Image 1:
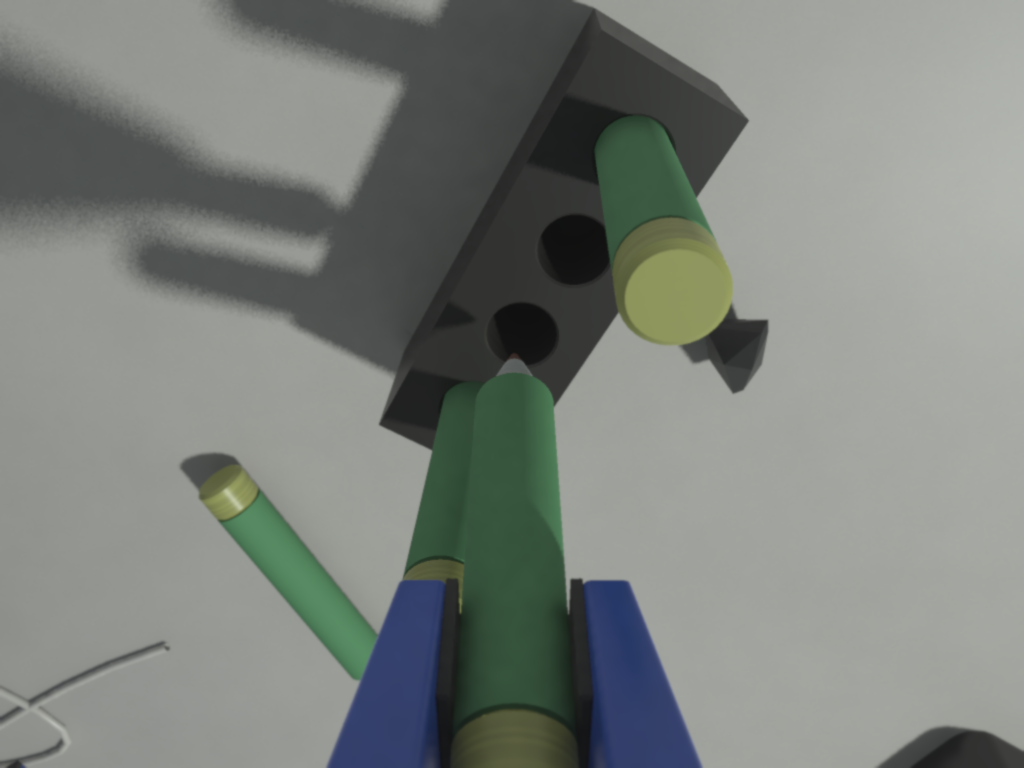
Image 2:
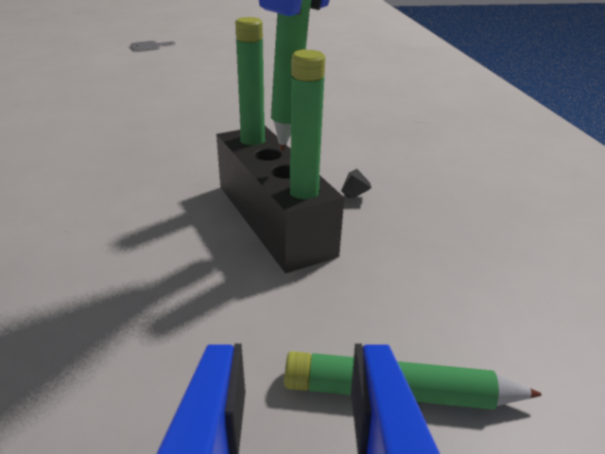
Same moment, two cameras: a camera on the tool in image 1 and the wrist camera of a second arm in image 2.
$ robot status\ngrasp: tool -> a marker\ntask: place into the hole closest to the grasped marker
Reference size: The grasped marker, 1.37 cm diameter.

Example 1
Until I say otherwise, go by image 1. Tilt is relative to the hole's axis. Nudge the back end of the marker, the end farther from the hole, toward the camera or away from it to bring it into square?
Toward the camera

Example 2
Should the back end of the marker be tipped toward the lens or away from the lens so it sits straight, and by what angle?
Toward the lens, 3°

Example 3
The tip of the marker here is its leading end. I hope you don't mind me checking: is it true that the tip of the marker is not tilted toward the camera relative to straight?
No

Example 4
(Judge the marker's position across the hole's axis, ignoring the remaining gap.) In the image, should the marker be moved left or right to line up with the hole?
Right

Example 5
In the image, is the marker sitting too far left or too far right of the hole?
Left

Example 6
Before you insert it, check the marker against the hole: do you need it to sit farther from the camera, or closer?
Farther

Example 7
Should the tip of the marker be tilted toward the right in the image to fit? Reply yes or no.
yes

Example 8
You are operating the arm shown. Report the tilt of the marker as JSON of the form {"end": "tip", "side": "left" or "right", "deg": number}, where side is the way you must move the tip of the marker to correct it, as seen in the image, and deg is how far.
{"end": "tip", "side": "right", "deg": 3}

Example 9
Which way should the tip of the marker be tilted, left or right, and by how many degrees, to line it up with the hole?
Right, 3 degrees
